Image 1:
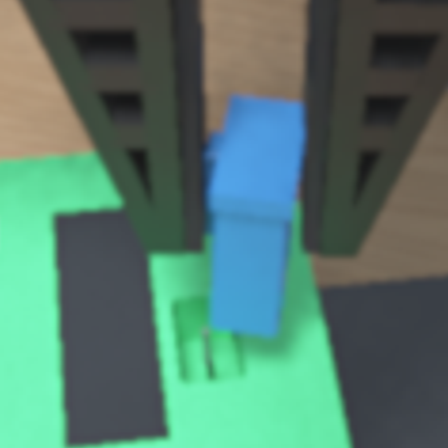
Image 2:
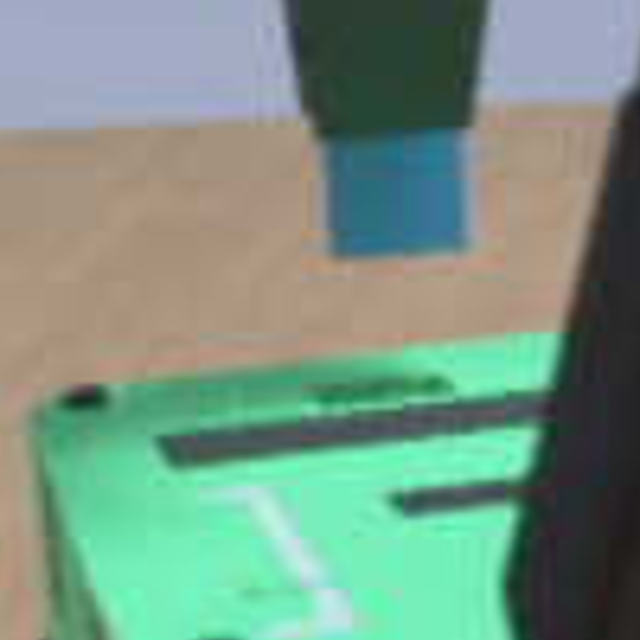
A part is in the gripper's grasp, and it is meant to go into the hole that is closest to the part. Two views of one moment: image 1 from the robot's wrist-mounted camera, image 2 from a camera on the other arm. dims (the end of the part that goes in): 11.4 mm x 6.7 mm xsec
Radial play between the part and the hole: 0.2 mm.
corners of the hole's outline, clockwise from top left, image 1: (169, 299), (233, 292), (247, 378), (180, 385)
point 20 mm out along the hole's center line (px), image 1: (203, 209)
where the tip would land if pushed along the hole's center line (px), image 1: (250, 354)
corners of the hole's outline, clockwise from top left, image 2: (304, 388), (439, 371), (461, 392), (322, 409)
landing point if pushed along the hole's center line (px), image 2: (402, 374)

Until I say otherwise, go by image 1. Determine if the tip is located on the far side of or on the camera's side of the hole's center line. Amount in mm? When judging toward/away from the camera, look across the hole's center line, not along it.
2.3 mm to the camera's side

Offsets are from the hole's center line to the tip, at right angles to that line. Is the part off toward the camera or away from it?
toward
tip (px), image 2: (398, 250)
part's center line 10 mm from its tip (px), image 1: (255, 222)
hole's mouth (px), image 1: (207, 337)
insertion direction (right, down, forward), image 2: [0.10, 0.90, 0.42]
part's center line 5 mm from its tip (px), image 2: (396, 189)

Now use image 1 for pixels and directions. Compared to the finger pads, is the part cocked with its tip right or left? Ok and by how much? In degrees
2.4° left
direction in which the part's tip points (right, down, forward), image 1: [-0.06, 0.64, 0.77]
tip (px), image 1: (250, 290)
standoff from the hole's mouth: 10.6 mm

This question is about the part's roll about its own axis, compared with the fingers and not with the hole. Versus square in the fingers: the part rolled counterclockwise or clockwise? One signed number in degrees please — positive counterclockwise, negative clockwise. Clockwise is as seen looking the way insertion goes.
-6.8
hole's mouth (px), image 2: (381, 390)

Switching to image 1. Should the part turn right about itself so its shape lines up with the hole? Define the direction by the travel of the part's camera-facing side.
yes

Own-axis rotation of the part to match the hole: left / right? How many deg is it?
14.8° right

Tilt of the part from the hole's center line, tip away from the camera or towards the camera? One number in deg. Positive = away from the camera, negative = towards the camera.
-0.4

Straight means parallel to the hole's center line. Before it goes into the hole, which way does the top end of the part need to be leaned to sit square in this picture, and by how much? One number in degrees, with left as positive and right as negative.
2.4°

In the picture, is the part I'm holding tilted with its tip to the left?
Yes

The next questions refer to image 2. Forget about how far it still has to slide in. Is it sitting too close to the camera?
No
